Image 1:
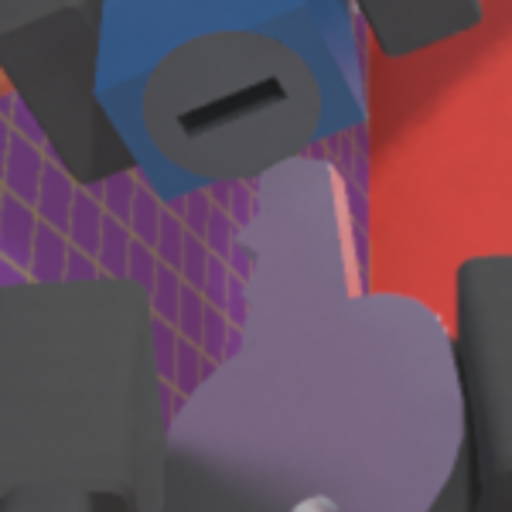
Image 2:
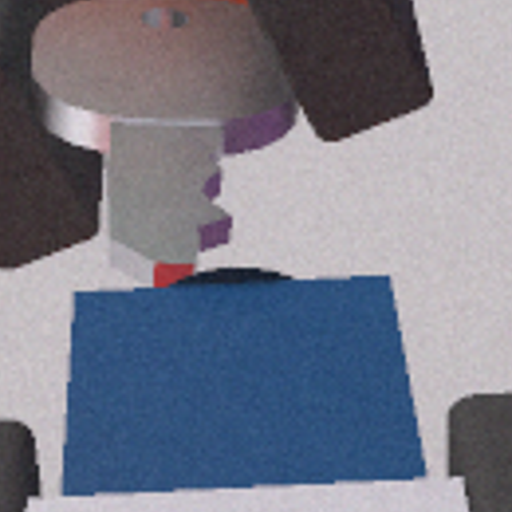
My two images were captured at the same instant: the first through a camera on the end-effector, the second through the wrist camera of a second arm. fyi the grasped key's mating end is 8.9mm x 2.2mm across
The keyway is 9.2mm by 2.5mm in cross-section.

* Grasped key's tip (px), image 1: (283, 174)
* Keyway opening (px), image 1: (231, 107)
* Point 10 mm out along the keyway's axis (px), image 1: (233, 177)
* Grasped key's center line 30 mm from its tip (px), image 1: (314, 462)
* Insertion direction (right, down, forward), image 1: [-0.03, -0.48, 0.88]
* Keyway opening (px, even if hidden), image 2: (236, 365)
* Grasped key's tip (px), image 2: (173, 276)
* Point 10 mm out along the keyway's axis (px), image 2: (230, 274)
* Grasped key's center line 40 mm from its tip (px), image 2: (163, 16)
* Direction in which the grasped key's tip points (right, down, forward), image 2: [0.00, 0.47, -0.88]
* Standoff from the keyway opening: 11 mm
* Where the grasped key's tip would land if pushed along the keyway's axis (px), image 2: (175, 378)
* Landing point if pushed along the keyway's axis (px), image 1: (277, 96)

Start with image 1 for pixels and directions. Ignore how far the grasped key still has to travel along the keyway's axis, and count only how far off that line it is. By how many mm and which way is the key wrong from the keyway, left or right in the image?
4 mm right

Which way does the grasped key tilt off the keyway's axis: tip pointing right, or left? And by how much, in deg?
Left, 1 deg

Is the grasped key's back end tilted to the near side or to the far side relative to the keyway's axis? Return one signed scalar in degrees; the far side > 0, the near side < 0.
0

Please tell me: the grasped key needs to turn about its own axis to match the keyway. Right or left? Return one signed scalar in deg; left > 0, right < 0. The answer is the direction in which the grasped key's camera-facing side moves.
-6

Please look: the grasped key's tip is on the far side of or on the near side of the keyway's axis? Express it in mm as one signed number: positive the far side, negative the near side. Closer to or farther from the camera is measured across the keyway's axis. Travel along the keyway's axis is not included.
-1

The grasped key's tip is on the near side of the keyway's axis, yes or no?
Yes

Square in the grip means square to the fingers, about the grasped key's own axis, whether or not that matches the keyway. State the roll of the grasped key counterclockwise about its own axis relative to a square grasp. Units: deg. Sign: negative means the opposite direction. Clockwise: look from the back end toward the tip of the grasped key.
28
